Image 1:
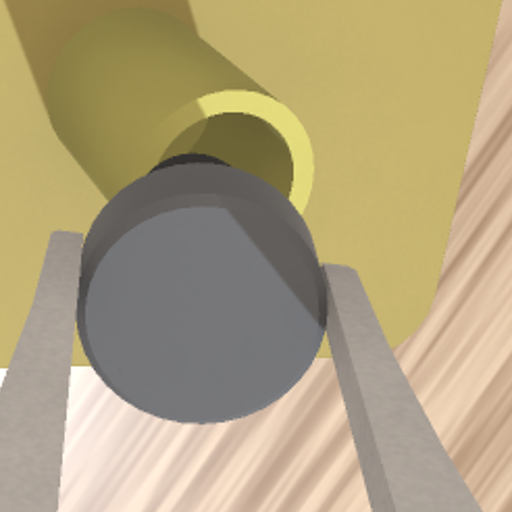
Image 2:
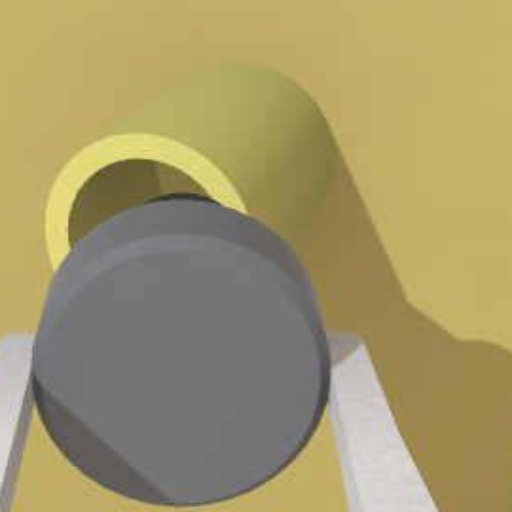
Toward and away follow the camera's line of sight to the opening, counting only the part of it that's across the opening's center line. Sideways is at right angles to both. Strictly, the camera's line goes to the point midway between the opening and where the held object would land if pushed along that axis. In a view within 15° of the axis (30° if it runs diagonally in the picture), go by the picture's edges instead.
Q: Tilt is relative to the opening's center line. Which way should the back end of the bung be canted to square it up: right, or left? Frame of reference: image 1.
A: It should be canted right.
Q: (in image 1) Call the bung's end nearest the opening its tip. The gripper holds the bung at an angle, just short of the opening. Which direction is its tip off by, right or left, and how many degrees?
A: Right, 13 degrees
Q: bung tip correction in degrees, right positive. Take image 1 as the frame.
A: -13
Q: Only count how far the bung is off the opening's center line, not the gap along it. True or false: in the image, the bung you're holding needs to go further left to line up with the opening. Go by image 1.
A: False
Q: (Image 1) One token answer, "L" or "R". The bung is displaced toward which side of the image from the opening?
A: L
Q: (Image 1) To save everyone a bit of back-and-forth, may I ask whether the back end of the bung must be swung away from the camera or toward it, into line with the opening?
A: Away
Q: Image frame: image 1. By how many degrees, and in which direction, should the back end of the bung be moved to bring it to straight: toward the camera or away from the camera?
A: 15°, away from the camera
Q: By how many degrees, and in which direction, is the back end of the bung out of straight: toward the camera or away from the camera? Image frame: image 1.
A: 15°, toward the camera
